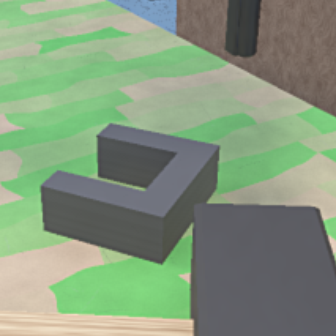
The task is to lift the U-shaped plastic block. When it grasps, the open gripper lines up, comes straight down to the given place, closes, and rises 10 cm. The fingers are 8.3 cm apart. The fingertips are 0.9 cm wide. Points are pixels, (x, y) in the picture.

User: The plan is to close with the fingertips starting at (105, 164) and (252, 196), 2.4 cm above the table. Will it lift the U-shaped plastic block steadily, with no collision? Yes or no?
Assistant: Yes
